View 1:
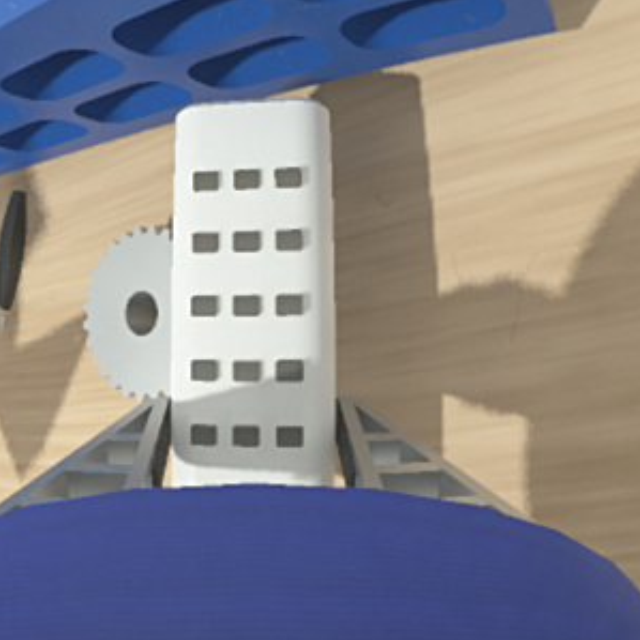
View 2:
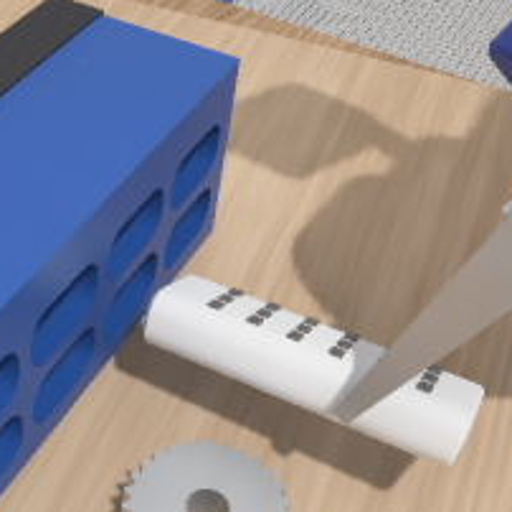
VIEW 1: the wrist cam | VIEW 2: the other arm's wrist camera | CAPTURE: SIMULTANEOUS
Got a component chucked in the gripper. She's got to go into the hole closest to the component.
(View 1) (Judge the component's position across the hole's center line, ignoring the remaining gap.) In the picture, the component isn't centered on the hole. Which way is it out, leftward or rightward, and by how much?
Leftward, 1.4 mm

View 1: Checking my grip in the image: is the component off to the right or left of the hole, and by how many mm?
Left, 1.4 mm

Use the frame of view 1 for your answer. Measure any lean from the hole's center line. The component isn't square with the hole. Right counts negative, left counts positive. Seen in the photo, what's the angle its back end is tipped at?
2°

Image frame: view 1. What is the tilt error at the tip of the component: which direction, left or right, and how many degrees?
Right, 2°

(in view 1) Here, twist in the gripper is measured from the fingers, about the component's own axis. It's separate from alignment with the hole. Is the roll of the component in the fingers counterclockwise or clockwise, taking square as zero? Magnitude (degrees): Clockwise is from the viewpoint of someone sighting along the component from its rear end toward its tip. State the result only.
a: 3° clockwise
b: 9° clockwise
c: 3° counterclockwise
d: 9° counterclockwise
d

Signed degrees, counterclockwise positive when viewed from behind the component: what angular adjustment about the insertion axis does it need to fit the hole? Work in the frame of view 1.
+25
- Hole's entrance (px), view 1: (258, 64)
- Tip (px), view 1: (253, 113)
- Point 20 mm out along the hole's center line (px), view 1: (261, 151)
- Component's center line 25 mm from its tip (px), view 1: (253, 229)
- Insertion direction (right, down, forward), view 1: [-0.03, -0.99, 0.14]
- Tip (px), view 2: (166, 305)
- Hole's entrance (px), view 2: (131, 296)
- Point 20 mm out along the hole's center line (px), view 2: (189, 321)
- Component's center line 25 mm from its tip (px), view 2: (242, 336)
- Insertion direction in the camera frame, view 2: [-0.86, -0.41, 0.31]
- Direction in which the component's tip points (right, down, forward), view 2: [-0.85, -0.39, 0.34]
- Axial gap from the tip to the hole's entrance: 12.0 mm
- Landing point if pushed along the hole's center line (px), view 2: (131, 291)
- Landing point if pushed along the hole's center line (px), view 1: (251, 61)
